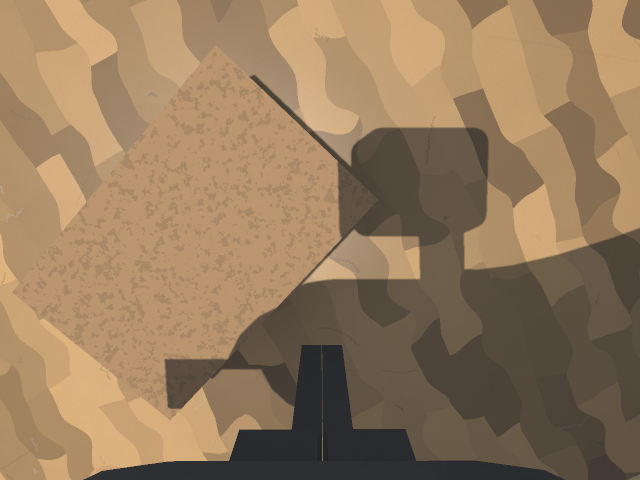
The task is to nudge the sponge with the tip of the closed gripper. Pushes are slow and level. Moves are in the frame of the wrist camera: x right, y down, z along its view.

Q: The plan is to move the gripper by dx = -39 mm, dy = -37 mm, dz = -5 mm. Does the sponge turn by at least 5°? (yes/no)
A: no
